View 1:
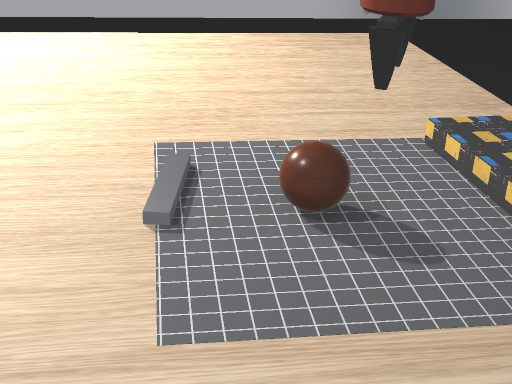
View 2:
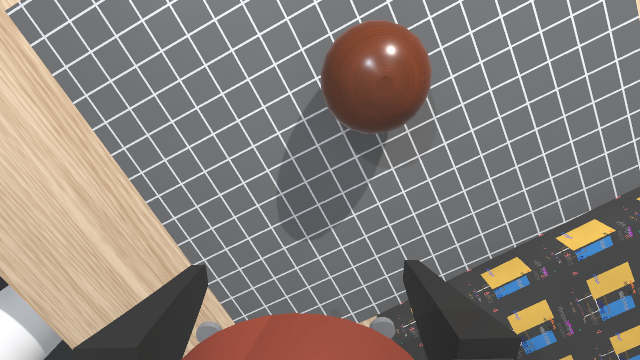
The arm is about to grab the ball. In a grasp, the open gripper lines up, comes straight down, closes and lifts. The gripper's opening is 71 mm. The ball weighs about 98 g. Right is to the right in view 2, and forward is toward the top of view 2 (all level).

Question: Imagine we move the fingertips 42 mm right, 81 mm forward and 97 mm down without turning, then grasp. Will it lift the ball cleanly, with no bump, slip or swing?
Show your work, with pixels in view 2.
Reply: Open fingertips: (319, 48) and (445, 45)
Their height above the table: 52 mm
Way in: clear.
The fingers overlap it by 13 mm from their tips.
They meet a corner or a slope.
That's too steep for friction to hold.
Answer: No
